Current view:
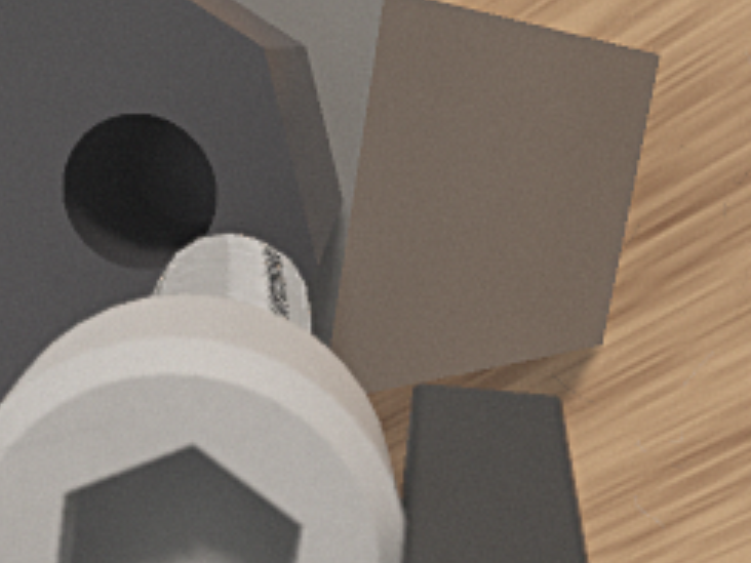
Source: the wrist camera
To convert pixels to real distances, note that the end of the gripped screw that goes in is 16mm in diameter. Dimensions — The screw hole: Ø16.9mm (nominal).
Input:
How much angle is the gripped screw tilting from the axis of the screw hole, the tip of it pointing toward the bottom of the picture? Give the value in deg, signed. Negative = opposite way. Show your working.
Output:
Tip at [232, 309]
50 mm back along its center line: [208, 422]
If it were straight, that would be at [162, 416]
The difference has a component of 6.8 px toward the bottom of the picture
At about 13.37 px/mm, that's 6.8 / 13.37 = 0.5 mm
Its back end leans asin(0.5 / 50) = 1° that way, so its tip points toward the top of the picture
Answer: -1
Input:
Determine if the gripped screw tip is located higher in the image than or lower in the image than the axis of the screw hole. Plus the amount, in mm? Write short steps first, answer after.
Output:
Tip at [232, 309], screw hole at [139, 192]
Gap along the axis ≈ 15.1 mm
Pushed straight in, it lands at [245, 288]
Its miss has a component of 96.8 px toward the bottom of the picture
Scale that way ≈ 9.13 px/mm
Offset = 96.8 / 9.13 = 10.6 mm
Answer: 10.6 mm lower
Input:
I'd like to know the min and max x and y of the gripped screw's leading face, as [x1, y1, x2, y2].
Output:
[160, 238, 302, 379]
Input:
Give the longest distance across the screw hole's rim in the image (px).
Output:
160
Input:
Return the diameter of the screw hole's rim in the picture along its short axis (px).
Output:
150
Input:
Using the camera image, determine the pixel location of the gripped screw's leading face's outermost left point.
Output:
[160, 311]
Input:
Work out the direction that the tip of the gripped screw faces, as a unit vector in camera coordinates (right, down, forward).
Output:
[-0.10, -0.29, 0.95]
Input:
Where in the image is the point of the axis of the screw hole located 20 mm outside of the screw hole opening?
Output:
[107, 210]
